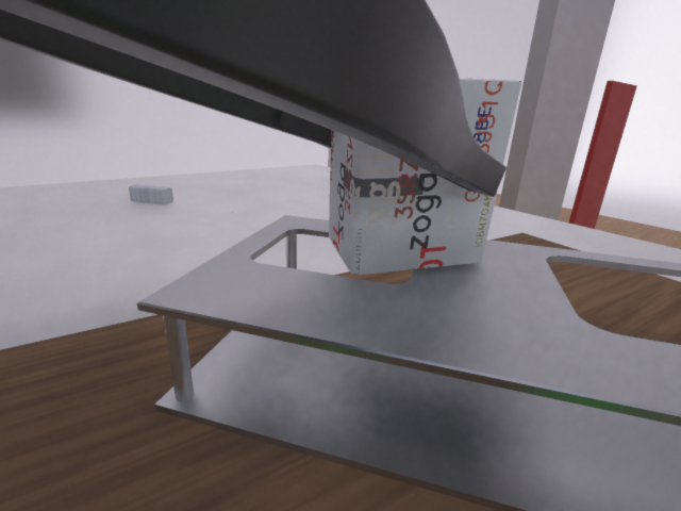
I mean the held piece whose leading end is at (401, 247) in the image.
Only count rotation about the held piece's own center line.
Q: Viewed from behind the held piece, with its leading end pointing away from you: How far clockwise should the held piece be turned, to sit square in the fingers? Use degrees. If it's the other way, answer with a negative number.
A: -27

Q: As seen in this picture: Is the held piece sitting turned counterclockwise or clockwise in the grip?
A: clockwise
